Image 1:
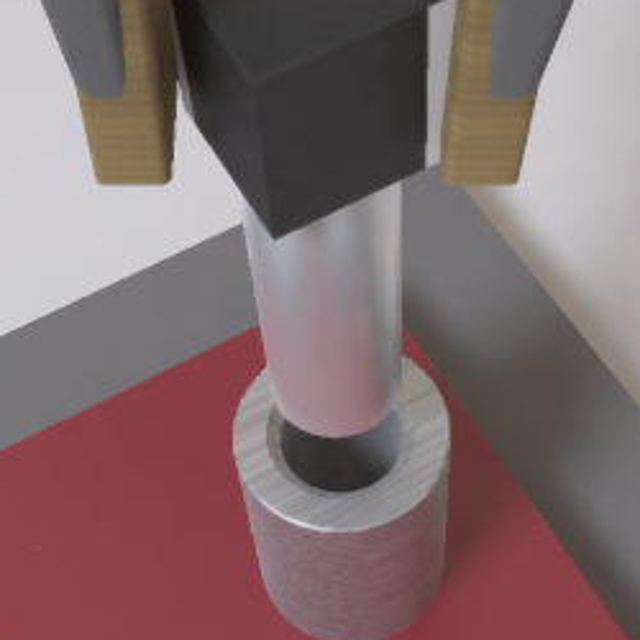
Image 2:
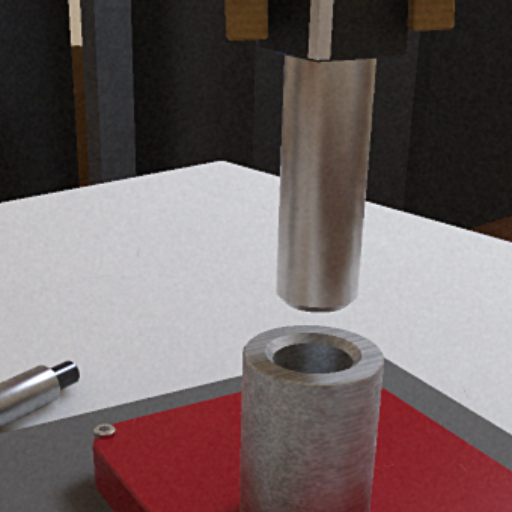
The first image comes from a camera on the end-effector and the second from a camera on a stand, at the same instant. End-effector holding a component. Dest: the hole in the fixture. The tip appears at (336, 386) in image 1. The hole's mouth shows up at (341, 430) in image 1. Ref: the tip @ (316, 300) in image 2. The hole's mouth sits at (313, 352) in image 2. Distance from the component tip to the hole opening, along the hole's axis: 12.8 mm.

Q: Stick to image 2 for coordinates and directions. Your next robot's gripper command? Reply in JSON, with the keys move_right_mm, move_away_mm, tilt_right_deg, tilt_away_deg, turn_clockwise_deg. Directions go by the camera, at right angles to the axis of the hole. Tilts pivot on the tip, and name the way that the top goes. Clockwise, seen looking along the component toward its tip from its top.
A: {"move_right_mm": 0.0, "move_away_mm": 0.0, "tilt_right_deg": 0, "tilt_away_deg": 0, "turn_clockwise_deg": 0}
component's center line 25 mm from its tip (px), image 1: (327, 284)
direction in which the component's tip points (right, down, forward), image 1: [0.06, 0.53, 0.85]
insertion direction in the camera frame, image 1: [0.06, 0.53, 0.85]
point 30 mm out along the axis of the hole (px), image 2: (320, 226)
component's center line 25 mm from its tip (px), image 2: (322, 191)
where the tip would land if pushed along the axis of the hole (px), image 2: (313, 352)
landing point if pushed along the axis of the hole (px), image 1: (340, 430)
